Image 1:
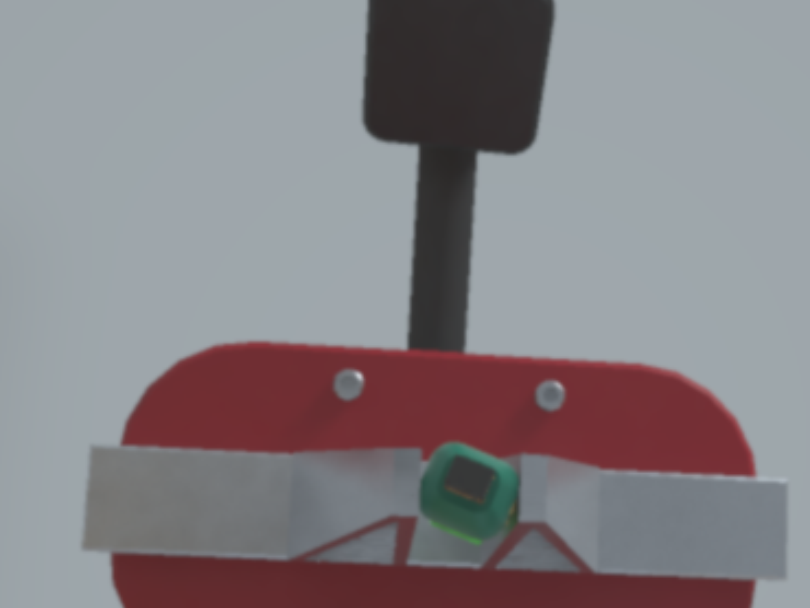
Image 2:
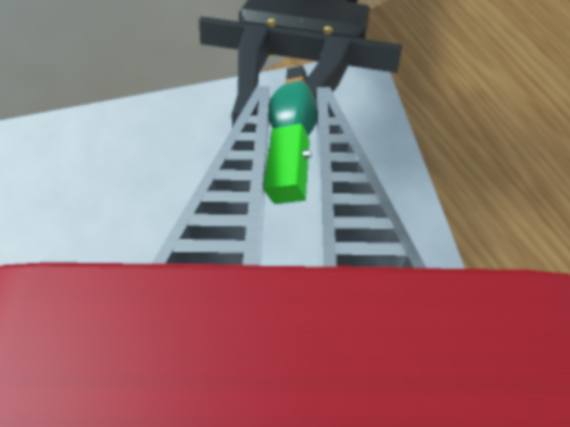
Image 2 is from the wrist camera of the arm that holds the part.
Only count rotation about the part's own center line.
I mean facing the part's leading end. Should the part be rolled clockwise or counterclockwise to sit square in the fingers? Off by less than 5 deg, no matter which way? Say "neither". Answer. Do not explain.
counterclockwise

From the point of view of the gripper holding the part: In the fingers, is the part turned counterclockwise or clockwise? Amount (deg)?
counterclockwise, 21 deg

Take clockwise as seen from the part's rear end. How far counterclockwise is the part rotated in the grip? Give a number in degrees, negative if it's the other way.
+21

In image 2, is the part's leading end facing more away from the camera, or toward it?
away
